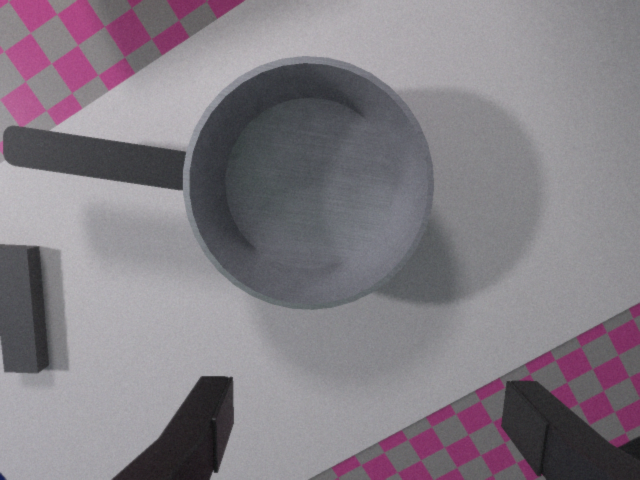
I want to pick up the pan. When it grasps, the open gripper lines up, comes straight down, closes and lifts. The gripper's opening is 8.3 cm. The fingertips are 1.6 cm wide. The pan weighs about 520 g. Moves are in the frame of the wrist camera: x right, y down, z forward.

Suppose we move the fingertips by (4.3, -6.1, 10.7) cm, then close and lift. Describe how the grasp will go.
It swings in the fingers, since they grip too far from its center of mass.

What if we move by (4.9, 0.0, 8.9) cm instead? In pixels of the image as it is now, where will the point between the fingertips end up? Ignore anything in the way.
(438, 331)

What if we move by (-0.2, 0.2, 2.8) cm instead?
(353, 375)
